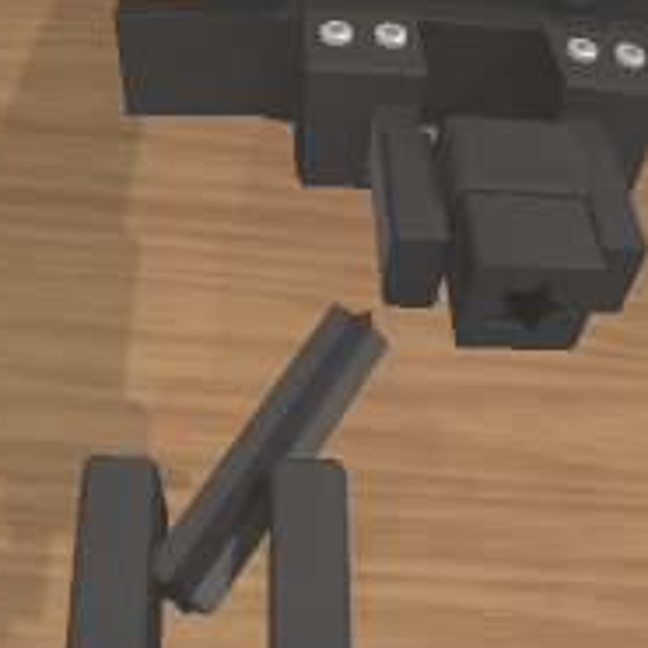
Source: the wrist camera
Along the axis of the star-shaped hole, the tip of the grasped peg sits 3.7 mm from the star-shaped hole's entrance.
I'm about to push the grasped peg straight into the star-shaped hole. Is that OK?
Not yet. Tilt the grasped peg's rear end 28.8° to the right and 8.9° away from the viewer, pivoting on its tip. Shift the grasped peg 20.6 mm to the right and 6.1 mm away from the viewer. Then slide it straight in.
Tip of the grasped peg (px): x=359, y=326
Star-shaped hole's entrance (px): x=528, y=310
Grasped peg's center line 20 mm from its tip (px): x=272, y=452
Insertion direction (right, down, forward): [0.00, -0.84, 0.54]
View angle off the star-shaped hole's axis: 52.0°
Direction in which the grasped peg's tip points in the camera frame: [0.50, -0.72, 0.49]
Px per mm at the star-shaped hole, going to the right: 8.0
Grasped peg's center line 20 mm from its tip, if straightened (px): x=368, y=476
